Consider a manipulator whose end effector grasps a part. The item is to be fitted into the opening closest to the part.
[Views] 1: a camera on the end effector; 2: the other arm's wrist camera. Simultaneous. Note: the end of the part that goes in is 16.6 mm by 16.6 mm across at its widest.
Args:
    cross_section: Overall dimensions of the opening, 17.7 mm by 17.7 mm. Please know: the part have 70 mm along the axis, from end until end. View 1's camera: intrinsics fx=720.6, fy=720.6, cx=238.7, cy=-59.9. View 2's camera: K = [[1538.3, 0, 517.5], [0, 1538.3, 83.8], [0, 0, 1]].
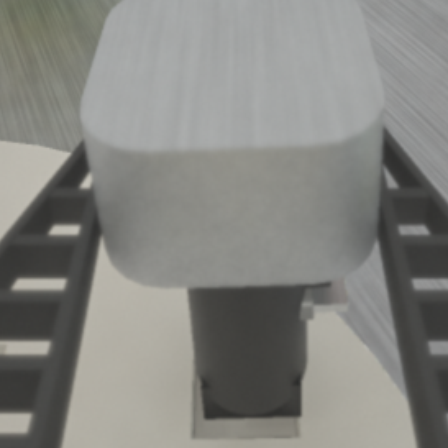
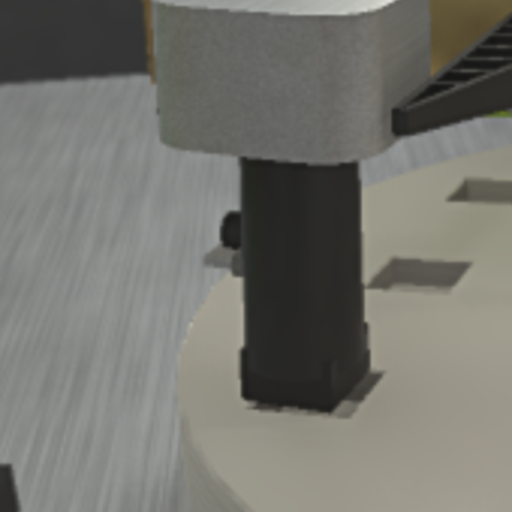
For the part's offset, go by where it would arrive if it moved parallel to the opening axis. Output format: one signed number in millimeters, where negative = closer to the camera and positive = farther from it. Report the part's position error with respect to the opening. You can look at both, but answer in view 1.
1.3
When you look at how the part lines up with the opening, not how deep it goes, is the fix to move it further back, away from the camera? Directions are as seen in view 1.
No
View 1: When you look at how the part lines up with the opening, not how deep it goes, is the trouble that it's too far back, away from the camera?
Yes
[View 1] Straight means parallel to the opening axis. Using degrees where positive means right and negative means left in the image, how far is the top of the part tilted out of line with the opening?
-3°
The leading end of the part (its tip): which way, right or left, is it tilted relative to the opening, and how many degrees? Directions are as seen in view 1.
Right, 3°
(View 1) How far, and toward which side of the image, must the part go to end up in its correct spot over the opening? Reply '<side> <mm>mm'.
left 1.5mm
